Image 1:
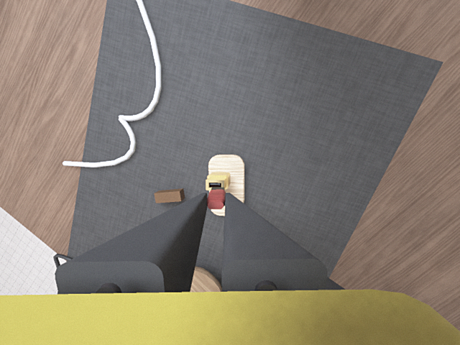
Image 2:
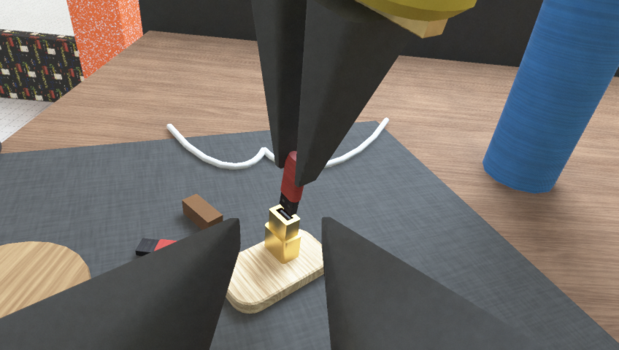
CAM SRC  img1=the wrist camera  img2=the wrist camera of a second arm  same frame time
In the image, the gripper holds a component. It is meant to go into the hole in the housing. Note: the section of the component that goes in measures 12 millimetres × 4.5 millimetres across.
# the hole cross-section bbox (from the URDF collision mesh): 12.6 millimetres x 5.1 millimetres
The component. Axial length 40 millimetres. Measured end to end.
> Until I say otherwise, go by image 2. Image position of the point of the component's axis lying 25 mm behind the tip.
(293, 177)
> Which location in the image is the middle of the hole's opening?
(284, 214)
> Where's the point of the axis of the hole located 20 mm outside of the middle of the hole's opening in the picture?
(286, 187)
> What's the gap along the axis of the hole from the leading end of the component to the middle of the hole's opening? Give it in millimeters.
8 mm
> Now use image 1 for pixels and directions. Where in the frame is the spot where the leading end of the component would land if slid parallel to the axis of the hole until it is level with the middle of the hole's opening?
(219, 187)
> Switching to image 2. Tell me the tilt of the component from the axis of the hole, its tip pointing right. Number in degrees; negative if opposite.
-4.3
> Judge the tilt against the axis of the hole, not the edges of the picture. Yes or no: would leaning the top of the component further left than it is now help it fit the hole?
yes
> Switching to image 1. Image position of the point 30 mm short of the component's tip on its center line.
(216, 200)
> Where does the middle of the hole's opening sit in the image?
(215, 185)
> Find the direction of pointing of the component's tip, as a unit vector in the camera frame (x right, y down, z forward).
[-0.01, -0.20, 0.98]
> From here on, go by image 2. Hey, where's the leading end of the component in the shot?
(287, 208)
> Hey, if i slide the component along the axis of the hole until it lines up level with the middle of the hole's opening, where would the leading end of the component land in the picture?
(286, 219)
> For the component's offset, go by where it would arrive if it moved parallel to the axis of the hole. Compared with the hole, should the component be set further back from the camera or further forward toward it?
Further back
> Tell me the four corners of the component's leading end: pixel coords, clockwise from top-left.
(278, 203), (284, 200), (296, 213), (290, 216)
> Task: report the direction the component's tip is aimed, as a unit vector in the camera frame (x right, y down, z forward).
[-0.17, 0.74, 0.65]
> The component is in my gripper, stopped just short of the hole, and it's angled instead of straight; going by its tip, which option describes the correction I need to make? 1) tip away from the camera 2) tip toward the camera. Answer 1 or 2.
2
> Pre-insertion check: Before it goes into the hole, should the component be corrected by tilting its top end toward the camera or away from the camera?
Its top end should be tilted 7.5° away from the camera.
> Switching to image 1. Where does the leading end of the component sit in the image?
(218, 189)
